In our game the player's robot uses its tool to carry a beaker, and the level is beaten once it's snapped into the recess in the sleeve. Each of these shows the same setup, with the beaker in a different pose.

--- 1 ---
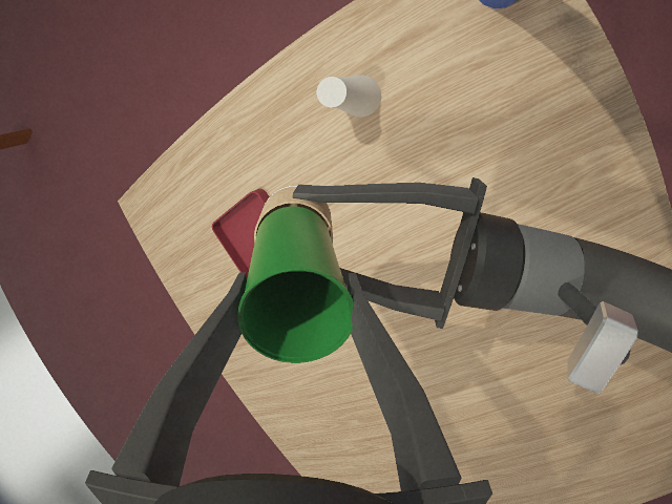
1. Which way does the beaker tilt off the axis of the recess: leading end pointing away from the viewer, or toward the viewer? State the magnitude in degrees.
0°

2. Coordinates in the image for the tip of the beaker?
x=292, y=241

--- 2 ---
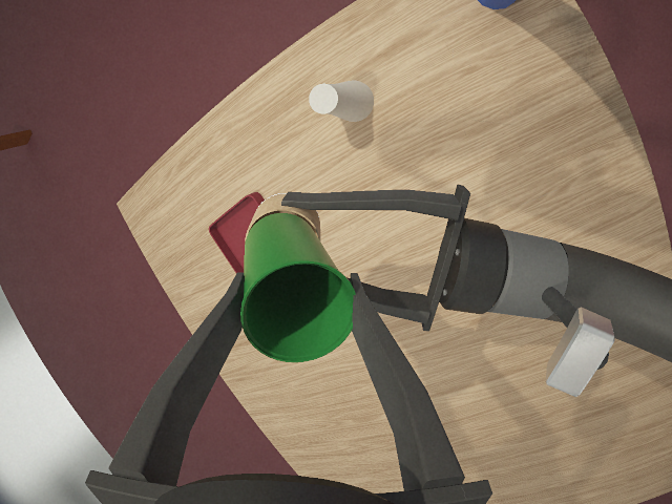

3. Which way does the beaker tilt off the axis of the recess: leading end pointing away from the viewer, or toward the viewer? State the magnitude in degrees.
away, 6°

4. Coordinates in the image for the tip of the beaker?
x=281, y=248

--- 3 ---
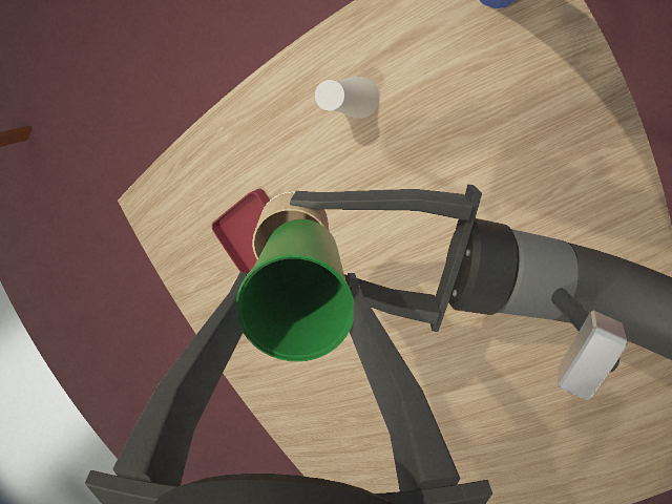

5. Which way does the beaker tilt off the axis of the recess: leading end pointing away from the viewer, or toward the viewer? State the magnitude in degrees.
away, 9°

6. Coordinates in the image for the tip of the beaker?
x=301, y=254
